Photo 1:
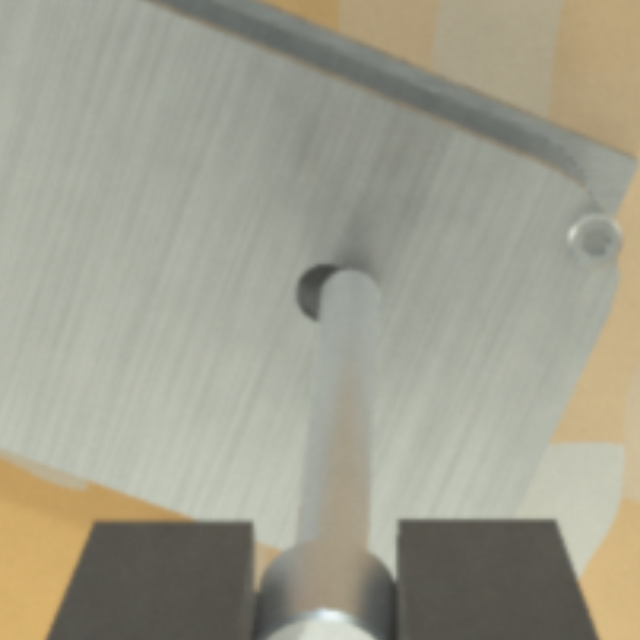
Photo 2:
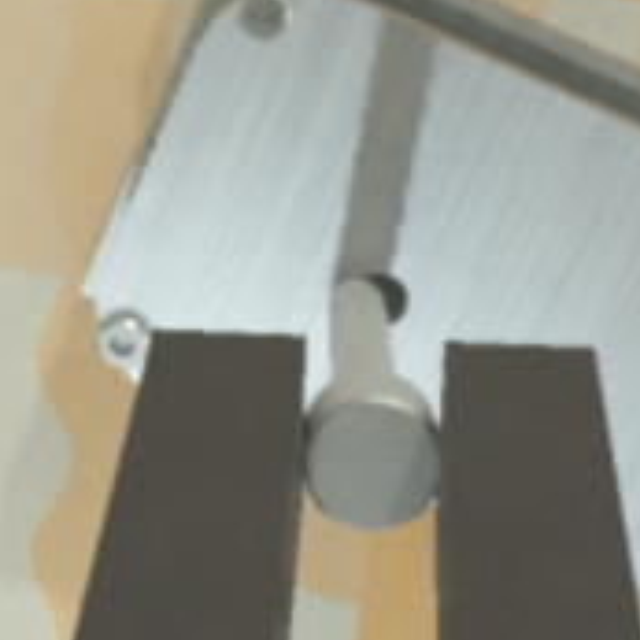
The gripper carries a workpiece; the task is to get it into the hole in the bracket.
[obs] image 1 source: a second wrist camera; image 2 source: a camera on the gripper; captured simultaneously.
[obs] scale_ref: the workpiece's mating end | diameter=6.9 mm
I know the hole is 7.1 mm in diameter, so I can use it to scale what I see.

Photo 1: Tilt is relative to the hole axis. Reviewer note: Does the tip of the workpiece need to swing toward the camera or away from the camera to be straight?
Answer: The tip needs to swing 10° away from the camera.
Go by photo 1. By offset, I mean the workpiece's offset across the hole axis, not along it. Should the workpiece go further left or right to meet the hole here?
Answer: left
